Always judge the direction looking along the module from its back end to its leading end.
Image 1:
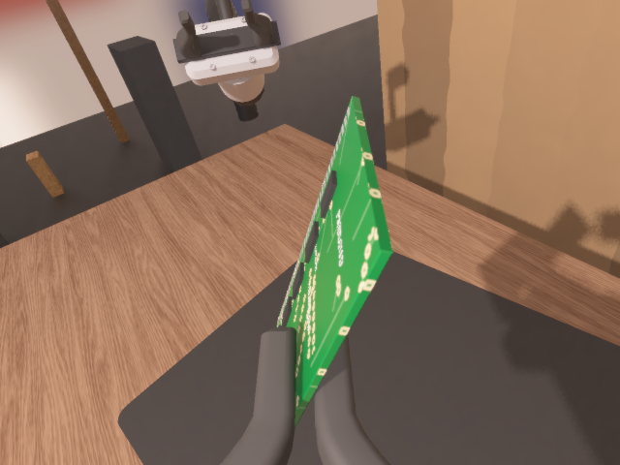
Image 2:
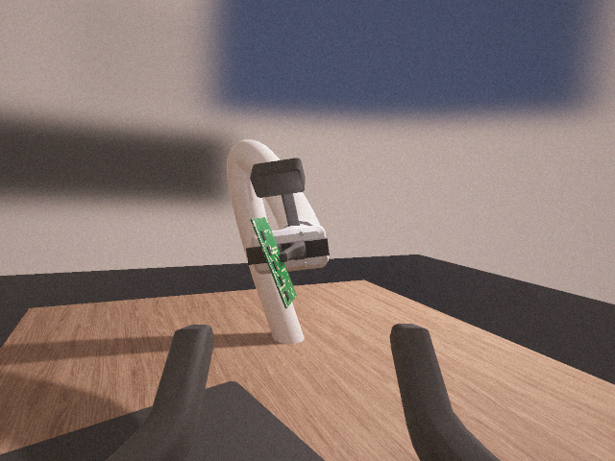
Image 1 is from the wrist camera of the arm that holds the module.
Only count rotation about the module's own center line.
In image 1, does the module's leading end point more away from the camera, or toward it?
Away
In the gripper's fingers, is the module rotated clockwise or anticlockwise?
Clockwise
